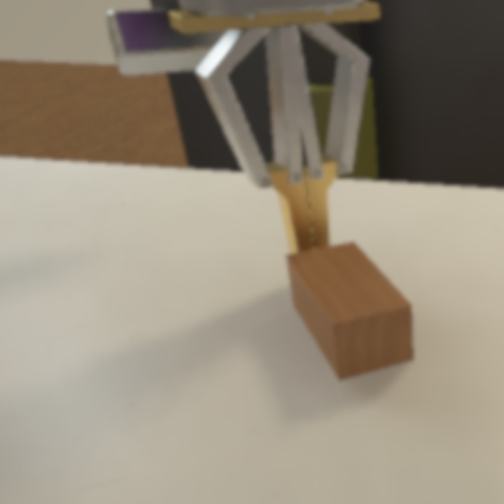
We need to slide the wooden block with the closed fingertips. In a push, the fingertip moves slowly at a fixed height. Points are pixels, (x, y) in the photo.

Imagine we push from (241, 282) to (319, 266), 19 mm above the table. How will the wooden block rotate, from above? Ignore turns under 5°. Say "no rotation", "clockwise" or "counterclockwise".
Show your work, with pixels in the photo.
In the photo, it goes mostly right.
The center of mass is at (347, 305). Projected to the push's height, it's at (346, 297).
The push's line passes above the center of mass.
Pushing right, above the center of mass, turns it clockwise.
Answer: clockwise
